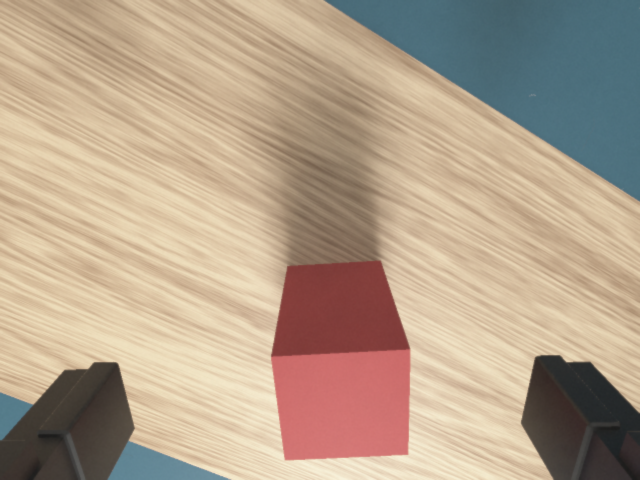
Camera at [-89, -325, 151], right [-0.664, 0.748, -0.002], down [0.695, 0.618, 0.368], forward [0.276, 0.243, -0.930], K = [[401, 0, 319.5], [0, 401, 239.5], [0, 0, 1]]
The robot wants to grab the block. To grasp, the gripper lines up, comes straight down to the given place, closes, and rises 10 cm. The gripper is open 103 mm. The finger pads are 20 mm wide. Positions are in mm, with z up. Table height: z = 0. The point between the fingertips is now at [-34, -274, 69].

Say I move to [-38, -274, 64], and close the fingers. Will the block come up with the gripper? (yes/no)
no
